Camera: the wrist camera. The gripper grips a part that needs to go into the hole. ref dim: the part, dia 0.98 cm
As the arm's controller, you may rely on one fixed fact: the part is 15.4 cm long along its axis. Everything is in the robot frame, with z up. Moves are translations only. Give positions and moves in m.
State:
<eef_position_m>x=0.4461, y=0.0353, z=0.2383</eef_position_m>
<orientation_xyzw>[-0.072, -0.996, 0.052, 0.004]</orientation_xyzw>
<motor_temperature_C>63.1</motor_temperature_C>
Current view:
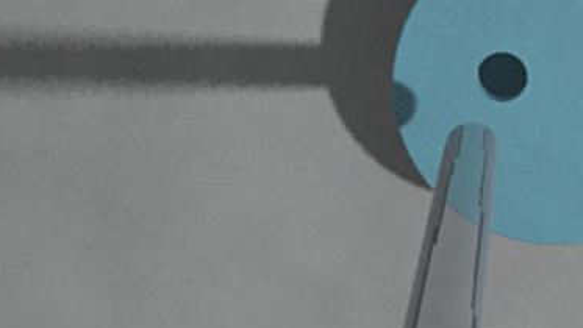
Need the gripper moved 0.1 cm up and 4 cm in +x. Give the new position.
x=0.4861, y=0.0353, z=0.2393
